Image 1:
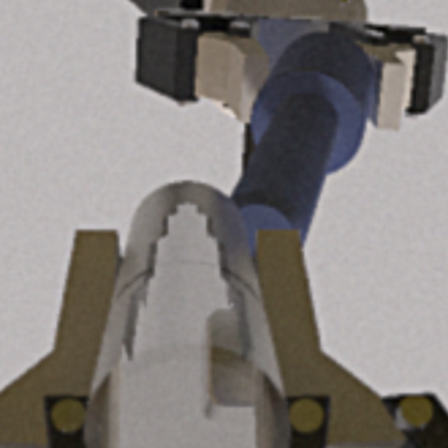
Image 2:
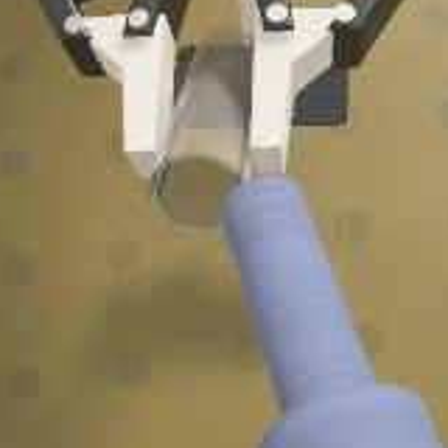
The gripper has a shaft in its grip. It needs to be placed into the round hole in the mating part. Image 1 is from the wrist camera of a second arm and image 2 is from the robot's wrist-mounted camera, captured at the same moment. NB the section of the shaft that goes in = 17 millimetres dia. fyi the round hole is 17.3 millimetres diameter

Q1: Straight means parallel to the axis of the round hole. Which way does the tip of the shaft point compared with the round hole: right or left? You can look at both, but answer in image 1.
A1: Left
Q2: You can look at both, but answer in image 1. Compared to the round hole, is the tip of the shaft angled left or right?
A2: Left.
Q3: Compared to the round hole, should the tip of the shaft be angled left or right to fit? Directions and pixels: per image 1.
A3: Right.
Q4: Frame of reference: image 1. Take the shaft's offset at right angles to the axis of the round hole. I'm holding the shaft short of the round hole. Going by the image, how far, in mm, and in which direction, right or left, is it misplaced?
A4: 13.2 mm, right
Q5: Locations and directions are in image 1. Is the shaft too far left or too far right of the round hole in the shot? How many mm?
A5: Right, 13.2 mm
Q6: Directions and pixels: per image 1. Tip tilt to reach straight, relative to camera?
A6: 10° toward the camera.
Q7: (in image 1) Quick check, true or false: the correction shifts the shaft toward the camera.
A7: True
